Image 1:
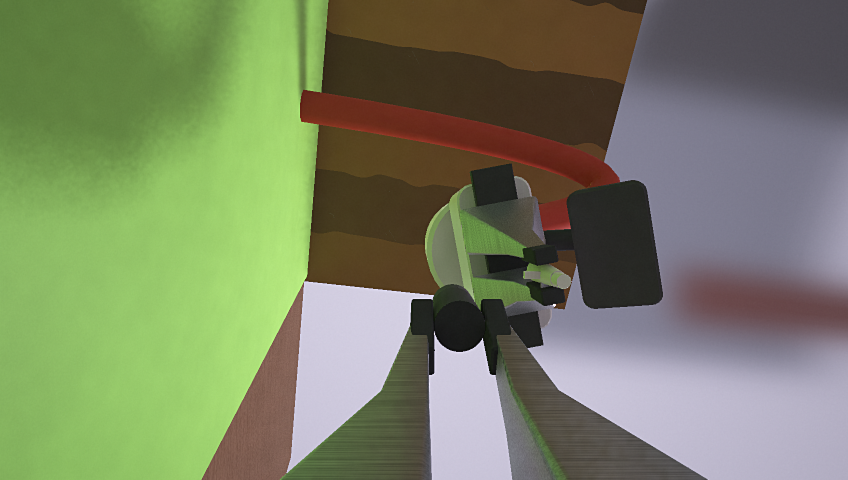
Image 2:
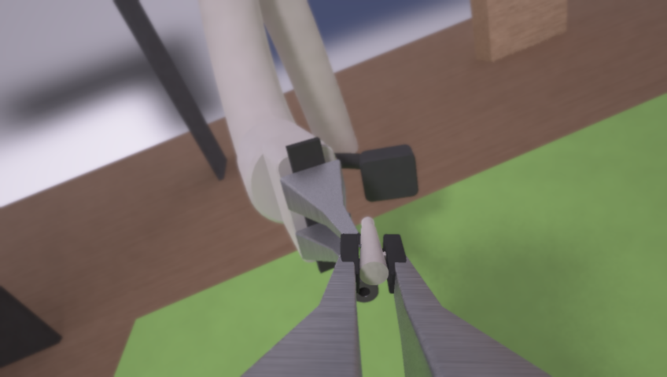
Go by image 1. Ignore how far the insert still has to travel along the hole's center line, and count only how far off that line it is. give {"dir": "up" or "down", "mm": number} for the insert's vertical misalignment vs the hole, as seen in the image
{"dir": "up", "mm": 6.2}
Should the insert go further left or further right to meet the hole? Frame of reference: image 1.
left
